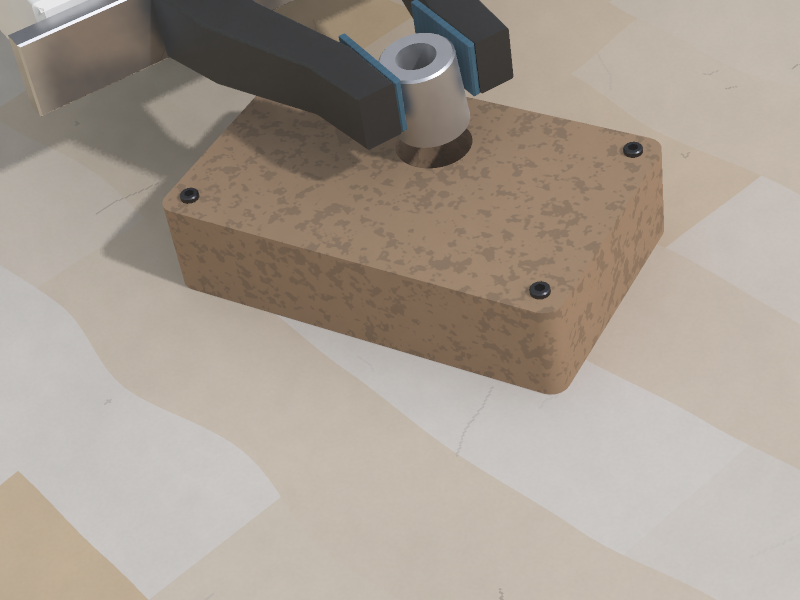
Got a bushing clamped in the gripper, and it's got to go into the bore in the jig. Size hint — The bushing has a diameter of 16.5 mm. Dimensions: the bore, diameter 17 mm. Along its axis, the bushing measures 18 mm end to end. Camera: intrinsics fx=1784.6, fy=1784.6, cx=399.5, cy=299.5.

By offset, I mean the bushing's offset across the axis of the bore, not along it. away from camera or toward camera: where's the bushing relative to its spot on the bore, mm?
toward camera, 1.2 mm
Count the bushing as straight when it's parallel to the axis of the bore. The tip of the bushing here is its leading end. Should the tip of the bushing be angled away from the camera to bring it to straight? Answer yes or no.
no
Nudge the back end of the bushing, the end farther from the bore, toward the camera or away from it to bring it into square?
Away from it
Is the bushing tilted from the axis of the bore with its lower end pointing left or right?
Right
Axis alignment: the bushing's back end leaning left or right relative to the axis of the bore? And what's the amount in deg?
Left, 5°
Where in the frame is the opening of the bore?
(433, 143)
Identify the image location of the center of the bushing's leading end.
(432, 121)
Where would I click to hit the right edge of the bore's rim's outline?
(472, 138)
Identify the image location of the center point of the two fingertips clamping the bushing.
(438, 88)
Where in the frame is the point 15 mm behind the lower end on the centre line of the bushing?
(418, 68)
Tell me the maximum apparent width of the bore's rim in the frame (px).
77 px
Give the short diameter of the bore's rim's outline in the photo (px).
48 px
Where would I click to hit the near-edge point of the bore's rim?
(437, 167)
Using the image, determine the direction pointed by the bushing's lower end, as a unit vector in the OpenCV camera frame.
[0.21, 0.68, 0.70]
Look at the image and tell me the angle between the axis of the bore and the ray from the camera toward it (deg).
52°
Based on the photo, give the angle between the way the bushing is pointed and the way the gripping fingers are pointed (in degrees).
90°
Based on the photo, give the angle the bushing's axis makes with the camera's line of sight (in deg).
51°
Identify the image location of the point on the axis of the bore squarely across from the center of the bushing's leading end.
(430, 118)
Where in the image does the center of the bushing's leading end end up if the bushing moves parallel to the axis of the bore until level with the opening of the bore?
(436, 146)
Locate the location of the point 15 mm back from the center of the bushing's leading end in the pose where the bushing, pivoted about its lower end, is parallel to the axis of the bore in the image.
(424, 65)
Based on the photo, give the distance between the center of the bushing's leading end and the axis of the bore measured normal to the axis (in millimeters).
1.2 mm
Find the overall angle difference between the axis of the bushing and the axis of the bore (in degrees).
5°
